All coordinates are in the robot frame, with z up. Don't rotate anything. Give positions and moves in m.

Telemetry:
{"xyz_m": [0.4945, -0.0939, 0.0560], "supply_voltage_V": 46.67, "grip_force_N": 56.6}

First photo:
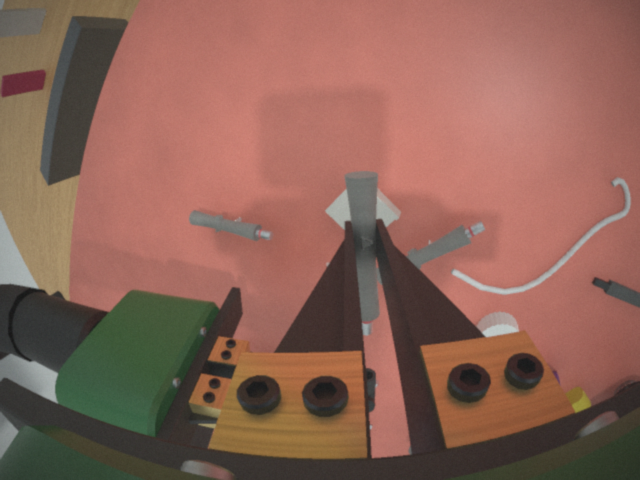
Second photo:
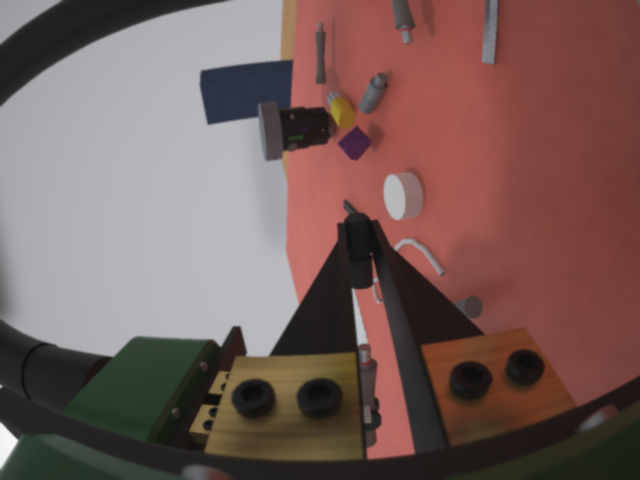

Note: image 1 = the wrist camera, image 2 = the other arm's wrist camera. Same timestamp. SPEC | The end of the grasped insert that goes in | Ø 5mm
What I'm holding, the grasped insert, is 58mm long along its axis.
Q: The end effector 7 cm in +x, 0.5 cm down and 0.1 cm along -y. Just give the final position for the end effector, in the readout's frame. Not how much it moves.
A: [0.5645, -0.0949, 0.0510]
